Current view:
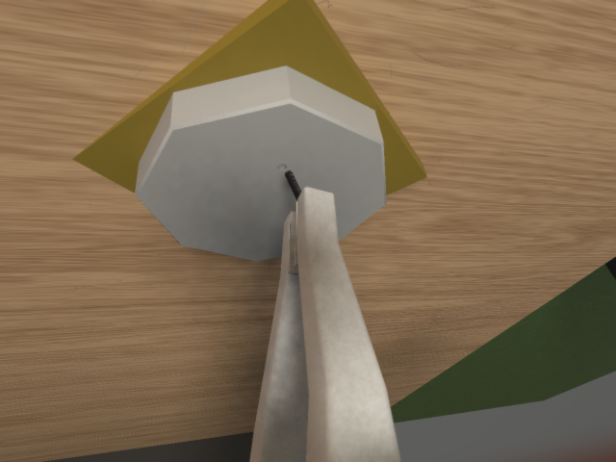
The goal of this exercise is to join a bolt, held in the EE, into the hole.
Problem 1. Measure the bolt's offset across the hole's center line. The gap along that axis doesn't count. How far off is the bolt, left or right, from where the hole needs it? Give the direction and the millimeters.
2.0 mm right

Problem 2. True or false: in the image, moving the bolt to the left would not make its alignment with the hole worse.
True

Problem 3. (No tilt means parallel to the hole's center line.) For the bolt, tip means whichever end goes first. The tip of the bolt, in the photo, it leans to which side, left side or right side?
left

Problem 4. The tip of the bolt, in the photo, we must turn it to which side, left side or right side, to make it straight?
right

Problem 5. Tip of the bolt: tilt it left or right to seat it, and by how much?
Right by 14°

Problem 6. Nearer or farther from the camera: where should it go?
farther
